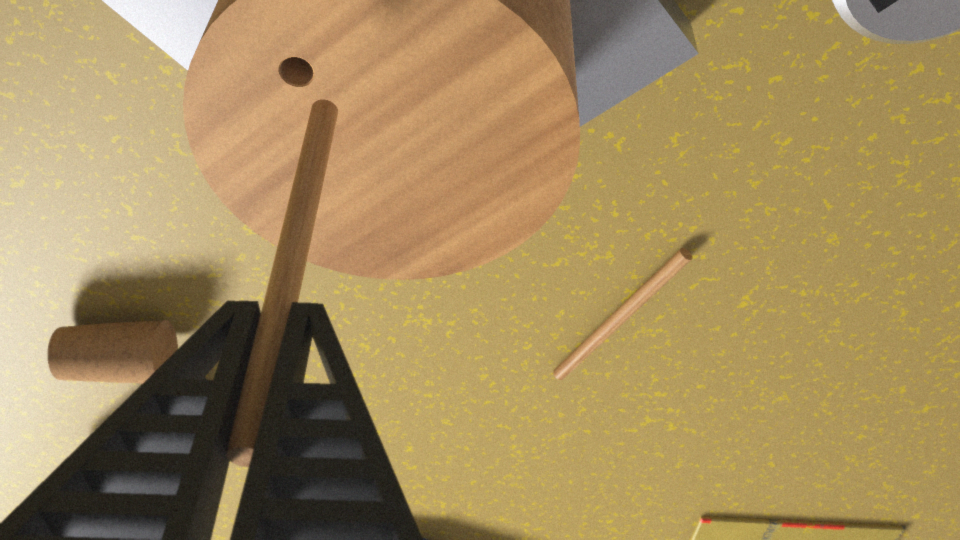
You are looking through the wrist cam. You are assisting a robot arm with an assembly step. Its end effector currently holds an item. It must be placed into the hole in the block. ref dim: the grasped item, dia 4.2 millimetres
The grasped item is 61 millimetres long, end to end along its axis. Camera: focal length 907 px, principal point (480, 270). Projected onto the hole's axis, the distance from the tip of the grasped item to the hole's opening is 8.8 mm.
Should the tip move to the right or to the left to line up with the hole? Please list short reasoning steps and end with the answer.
Tip at (324, 110), hole at (296, 71)
Gap along the axis ≈ 8.8 mm
Pushed straight in, it lands at (332, 78)
Its miss has a component of 36.6 px to the right
Scale that way ≈ 6.36 px/mm
Offset = 36.6 / 6.36 = 5.8 mm
Answer: left

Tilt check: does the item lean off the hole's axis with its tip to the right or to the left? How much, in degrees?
1 degree left

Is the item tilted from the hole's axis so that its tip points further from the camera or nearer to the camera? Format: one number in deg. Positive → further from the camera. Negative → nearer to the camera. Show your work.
Tip at (324, 110)
50 mm back along its center line: (264, 372)
If it were straight, that would be at (261, 365)
The difference has a component of 6.2 px further from the camera
At about 5.11 px/mm, that's 6.2 / 5.11 = 1.2 mm
Its rear end leans asin(1.2 / 50) = 1° that way, so its tip points nearer to the camera
Answer: -1
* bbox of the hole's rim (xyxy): [280, 57, 312, 85]
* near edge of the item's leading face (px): (327, 100)
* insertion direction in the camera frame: [0.03, -0.72, 0.69]
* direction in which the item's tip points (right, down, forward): [0.03, -0.74, 0.68]
